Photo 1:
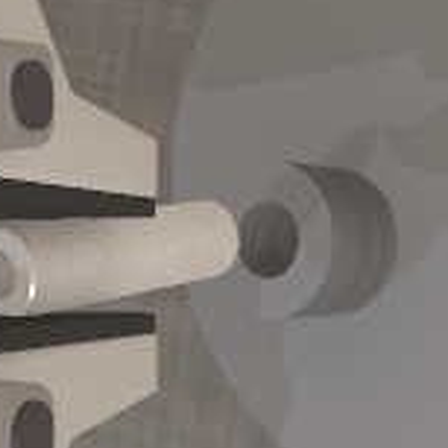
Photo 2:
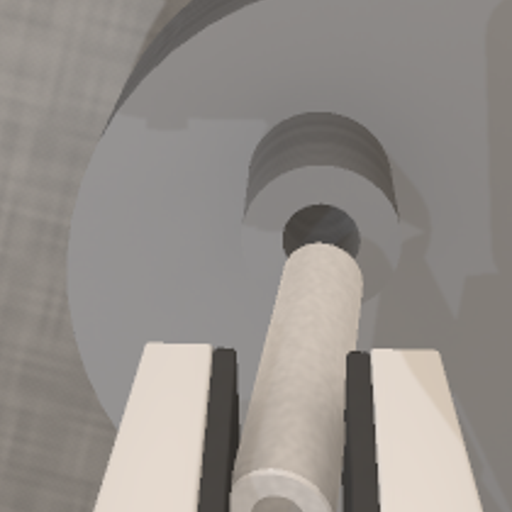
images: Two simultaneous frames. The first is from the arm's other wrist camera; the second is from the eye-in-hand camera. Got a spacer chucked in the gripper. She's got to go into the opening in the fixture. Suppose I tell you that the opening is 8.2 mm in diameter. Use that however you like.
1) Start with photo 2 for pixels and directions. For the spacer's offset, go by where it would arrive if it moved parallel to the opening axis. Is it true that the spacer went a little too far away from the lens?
No
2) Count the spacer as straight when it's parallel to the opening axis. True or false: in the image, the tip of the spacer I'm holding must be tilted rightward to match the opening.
False
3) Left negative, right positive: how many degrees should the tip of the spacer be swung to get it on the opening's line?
-7°
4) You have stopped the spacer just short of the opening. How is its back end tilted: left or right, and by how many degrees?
Left, 7°
